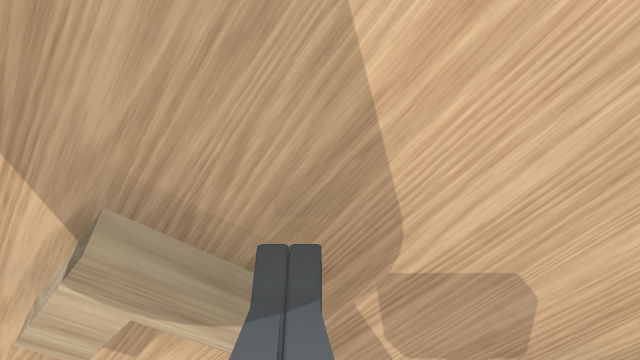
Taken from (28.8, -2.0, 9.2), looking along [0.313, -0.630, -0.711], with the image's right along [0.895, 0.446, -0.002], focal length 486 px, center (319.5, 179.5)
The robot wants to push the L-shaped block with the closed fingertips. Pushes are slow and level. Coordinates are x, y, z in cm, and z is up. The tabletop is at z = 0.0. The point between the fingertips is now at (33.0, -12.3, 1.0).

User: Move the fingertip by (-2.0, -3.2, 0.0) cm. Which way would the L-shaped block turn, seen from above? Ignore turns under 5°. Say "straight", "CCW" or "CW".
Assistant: straight
